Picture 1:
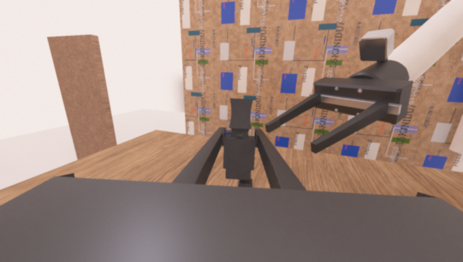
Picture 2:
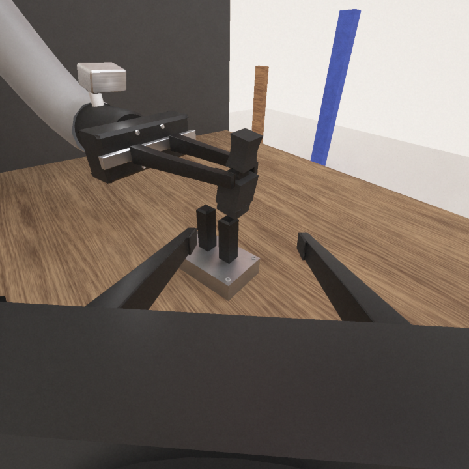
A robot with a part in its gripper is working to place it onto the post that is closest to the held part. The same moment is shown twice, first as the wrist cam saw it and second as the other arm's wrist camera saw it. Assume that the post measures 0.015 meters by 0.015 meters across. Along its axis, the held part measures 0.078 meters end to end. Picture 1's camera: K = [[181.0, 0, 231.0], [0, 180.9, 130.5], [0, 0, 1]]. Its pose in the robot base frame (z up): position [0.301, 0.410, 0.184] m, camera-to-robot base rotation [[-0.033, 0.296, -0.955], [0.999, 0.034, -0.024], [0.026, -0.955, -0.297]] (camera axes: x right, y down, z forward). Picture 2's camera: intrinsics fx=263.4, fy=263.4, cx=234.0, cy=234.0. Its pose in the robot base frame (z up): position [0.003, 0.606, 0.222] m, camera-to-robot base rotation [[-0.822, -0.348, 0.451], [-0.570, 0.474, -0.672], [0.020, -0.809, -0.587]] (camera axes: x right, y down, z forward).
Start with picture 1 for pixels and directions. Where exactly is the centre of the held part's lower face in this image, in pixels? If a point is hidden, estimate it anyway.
(238, 174)

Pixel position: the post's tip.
(245, 180)

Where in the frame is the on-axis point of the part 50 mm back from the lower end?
(240, 127)

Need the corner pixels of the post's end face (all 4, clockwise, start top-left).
(240, 177), (250, 178), (250, 184), (239, 183)

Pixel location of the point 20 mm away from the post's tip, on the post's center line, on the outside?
(246, 163)

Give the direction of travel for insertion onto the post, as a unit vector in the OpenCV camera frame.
[-0.03, 0.95, 0.30]

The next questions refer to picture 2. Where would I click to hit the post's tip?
(228, 218)

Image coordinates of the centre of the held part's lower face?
(232, 209)

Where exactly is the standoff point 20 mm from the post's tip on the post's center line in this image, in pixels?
(228, 201)

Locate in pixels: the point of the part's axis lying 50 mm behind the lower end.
(241, 165)

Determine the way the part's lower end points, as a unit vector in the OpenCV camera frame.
[-0.16, 0.73, 0.66]

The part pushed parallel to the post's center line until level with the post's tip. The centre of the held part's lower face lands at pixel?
(232, 215)

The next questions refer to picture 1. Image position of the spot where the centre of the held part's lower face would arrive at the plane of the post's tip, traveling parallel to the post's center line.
(237, 180)

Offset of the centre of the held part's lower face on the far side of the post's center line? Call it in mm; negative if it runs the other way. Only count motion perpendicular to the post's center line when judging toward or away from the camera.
-0.8

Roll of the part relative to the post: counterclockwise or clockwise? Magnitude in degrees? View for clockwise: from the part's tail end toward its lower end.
counterclockwise, 3.0°

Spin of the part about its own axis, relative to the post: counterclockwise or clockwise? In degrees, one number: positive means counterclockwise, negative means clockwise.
3.0

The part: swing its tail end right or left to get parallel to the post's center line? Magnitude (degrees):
0.0°

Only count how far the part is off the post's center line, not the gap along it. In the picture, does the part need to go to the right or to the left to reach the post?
It needs to go to the right.

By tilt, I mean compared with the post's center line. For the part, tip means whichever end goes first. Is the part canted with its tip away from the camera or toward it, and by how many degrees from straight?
Tip toward the camera, 9.9°

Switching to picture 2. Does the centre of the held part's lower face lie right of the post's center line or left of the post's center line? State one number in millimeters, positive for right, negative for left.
4.2
